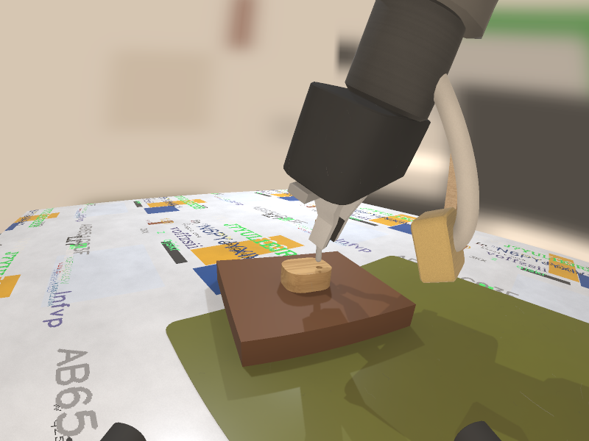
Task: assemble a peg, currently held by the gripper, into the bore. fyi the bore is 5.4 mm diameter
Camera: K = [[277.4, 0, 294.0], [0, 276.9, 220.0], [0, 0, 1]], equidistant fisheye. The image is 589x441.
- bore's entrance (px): (319, 267)
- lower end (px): (318, 261)
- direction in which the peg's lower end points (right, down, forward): [-0.05, 1.00, 0.02]
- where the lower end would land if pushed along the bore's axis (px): (317, 267)
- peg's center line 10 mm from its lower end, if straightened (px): (319, 250)

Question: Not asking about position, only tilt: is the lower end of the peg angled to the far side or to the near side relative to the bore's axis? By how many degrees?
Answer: Can't tell exactly from this view: somewhere between 34.0° to the near side and 9.0° to the far side. I'd look again from closer, or from another side.

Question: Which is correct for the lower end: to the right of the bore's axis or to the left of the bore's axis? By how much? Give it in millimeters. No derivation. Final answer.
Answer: left, 1.1 mm
